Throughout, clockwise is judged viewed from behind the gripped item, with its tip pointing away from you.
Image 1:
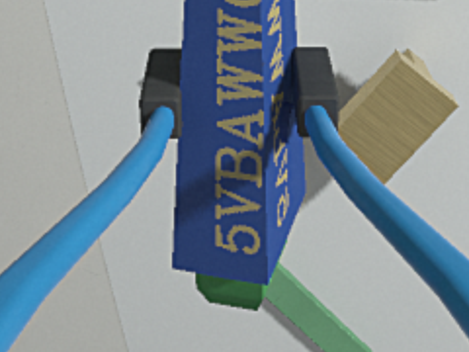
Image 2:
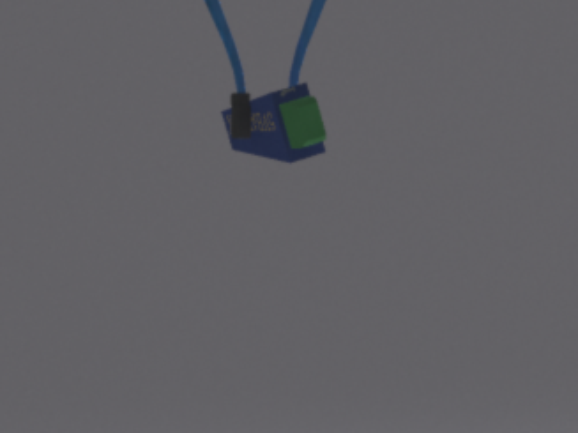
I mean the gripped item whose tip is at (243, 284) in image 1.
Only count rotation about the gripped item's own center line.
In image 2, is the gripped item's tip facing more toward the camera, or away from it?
toward
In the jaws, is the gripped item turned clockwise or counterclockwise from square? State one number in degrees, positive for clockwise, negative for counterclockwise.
+16
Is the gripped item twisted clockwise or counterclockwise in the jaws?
clockwise
